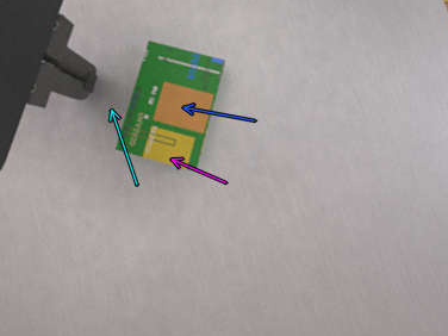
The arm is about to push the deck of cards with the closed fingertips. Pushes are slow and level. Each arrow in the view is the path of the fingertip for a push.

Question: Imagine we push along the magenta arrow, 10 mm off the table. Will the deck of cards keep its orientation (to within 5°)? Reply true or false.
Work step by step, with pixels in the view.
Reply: The push goes from (226, 182) to (172, 159).
In the view, it goes mostly left.
The center of mass is at (172, 105).
The push's line passes below the center of mass.
Pushing left, below the center of mass, turns it clockwise.
Answer: false
